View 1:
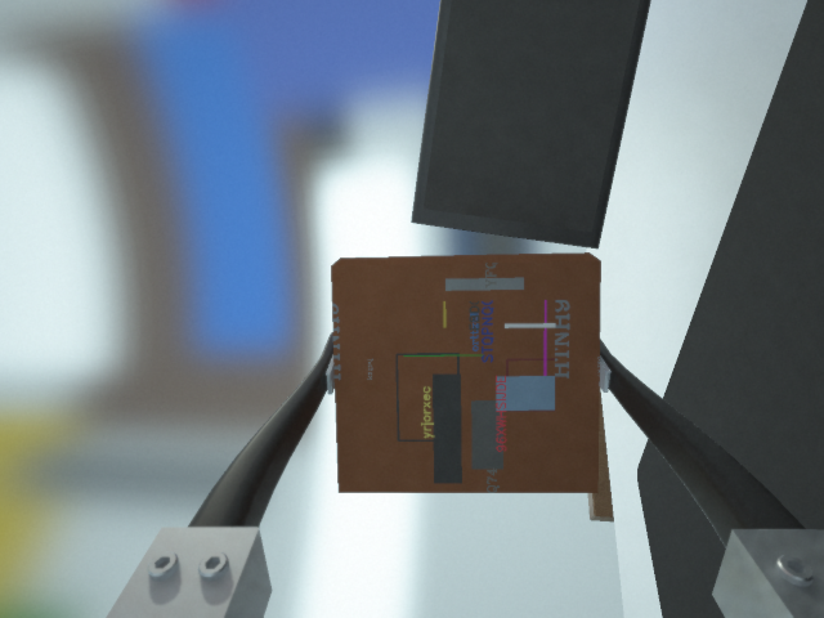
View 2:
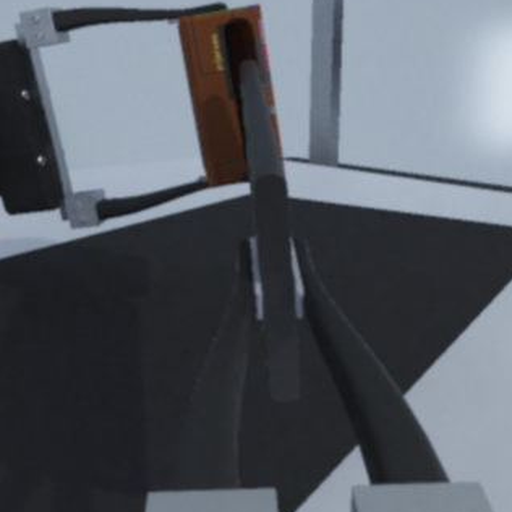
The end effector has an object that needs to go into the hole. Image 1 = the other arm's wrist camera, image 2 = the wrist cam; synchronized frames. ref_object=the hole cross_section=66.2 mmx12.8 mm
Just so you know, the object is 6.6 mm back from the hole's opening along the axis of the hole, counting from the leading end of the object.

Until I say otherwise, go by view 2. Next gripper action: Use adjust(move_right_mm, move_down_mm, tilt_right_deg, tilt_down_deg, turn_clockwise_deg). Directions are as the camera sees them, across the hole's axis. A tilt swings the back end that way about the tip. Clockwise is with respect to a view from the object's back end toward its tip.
adjust(-1.4, -14.8, 5, -10, -4)
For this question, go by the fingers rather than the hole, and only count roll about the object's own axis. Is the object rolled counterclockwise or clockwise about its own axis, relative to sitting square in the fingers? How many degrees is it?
Counterclockwise, 3.3 degrees
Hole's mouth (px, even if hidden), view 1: (457, 256)
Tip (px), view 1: (502, 235)
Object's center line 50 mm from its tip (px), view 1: (530, 71)
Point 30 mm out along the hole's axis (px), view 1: (456, 164)
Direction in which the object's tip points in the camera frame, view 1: [-0.13, 0.97, 0.20]
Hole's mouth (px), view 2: (248, 95)
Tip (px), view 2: (253, 130)
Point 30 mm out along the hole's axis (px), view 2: (258, 98)
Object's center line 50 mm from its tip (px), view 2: (258, 168)
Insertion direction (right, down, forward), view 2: [-0.10, -0.23, 0.97]
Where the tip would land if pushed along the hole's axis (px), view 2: (251, 128)
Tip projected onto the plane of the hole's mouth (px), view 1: (502, 255)
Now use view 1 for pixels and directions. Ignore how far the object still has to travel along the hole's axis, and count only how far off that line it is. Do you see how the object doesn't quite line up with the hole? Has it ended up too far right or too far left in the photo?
It's ended up too far right.
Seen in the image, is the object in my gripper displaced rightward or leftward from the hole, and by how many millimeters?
Rightward, 14.9 mm
